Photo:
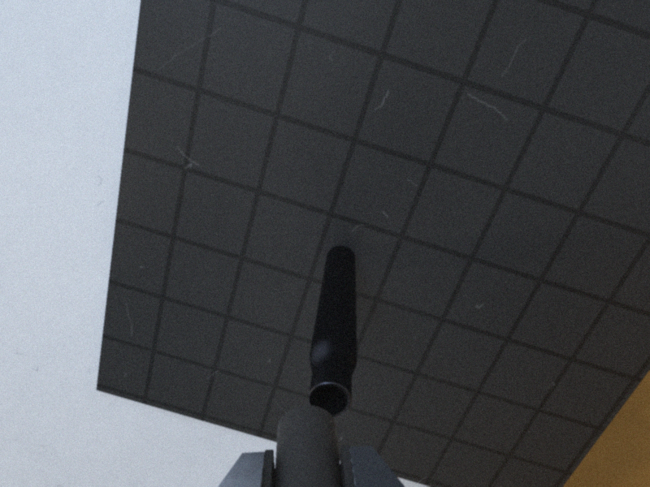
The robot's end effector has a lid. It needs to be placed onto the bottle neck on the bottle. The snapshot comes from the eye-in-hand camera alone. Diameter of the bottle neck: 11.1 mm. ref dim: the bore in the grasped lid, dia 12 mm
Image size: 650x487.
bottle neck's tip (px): [329, 400]
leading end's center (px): [306, 427]
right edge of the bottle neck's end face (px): [351, 403]
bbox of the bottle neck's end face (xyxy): [308, 382, 351, 417]
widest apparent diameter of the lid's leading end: 58 px
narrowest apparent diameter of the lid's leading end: 44 px
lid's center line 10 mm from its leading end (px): [307, 462]
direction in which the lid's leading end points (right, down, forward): [-0.06, -0.36, 0.93]
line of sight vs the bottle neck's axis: 42°
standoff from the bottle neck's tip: 3.4 mm
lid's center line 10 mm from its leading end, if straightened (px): [301, 461]
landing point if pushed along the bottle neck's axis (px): [308, 416]
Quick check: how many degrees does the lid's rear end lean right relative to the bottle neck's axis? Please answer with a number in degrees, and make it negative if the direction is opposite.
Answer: 8
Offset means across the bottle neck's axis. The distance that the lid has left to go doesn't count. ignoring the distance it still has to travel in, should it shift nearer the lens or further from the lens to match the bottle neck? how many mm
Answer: nearer the lens, 6.2 mm
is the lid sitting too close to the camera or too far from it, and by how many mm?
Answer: too far from the camera, 6.2 mm
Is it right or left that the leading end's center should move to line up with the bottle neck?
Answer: right
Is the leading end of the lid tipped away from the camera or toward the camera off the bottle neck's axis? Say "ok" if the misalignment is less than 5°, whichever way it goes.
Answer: ok
